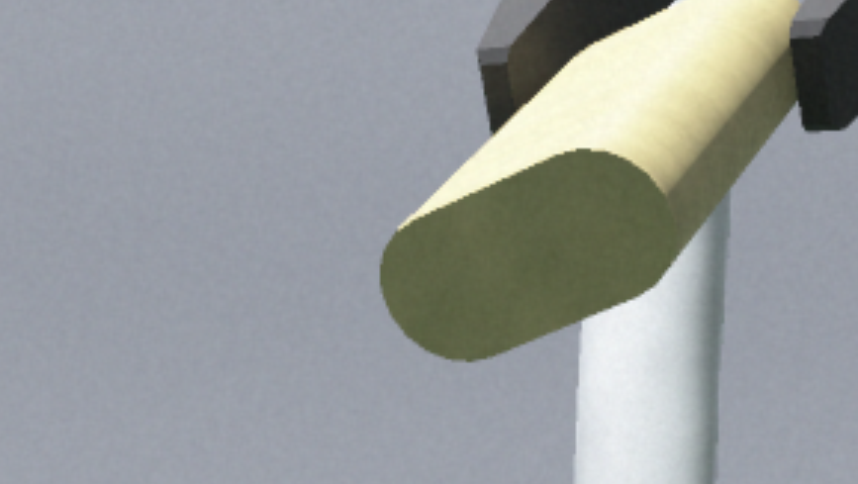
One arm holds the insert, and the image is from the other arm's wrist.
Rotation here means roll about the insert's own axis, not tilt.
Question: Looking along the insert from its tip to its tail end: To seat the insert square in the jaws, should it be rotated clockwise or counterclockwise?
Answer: clockwise
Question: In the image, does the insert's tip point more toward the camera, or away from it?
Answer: toward
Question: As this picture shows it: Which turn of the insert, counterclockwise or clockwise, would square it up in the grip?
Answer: clockwise
